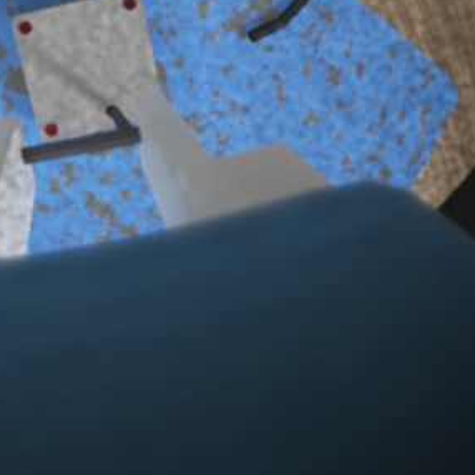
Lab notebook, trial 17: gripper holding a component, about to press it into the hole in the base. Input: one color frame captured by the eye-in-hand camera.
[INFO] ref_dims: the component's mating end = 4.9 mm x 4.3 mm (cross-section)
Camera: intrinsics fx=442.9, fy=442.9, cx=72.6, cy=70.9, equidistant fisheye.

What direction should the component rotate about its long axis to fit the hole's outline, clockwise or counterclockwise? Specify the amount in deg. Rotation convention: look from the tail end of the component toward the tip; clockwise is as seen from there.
Can't tell exactly from this view: somewhere between 30 deg clockwise and 6 deg counterclockwise. I'd look again from closer, or from another side.

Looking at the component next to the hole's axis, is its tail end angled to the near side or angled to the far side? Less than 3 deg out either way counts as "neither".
Near side

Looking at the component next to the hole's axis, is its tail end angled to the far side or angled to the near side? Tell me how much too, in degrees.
Near side, 14 deg
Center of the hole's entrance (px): [111, 111]
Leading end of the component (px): [114, 111]
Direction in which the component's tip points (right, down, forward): [0.04, 0.01, 1.00]
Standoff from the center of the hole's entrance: 0.6 mm
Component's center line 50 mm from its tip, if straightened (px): [130, 157]
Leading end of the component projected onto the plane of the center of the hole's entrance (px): [114, 111]
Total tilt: 14 deg
